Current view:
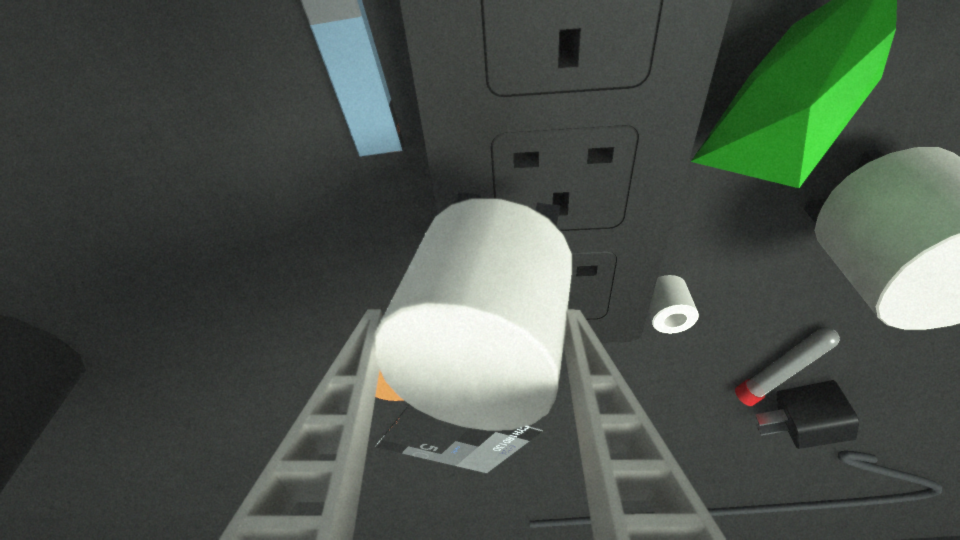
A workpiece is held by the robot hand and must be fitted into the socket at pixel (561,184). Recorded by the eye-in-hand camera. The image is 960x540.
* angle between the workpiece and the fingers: 13 degrees
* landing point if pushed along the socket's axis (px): (505, 195)
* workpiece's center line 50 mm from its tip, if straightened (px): (512, 378)
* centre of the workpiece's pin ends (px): (506, 230)
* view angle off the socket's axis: 34 degrees
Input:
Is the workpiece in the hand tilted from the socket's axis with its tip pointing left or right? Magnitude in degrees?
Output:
right, 11 degrees
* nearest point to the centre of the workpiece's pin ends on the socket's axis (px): (568, 219)
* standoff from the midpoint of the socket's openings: 17.7 mm
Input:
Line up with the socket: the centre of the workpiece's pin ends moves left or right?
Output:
right
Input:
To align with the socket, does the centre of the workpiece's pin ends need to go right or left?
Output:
right
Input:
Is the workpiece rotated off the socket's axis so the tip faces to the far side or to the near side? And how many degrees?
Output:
far side, 4 degrees
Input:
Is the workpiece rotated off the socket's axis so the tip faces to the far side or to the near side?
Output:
far side
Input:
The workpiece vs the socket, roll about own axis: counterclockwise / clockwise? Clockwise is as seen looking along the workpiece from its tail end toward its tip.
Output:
clockwise
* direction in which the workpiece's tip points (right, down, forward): [0.22, -0.66, 0.72]
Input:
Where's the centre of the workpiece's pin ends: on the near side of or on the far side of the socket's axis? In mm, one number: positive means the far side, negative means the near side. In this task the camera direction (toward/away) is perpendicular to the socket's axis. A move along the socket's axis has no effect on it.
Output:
1.3
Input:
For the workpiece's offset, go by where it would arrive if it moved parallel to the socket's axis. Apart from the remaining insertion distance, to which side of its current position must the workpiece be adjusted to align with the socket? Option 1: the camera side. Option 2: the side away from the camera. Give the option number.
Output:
1
